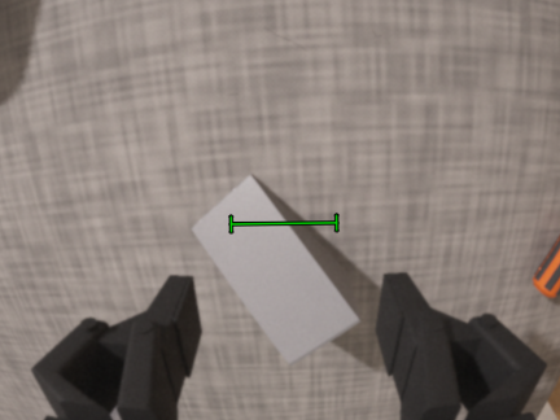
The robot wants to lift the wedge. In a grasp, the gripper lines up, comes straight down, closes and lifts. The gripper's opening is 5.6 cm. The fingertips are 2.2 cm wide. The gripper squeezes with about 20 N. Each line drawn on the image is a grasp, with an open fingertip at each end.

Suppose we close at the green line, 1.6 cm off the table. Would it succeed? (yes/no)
no
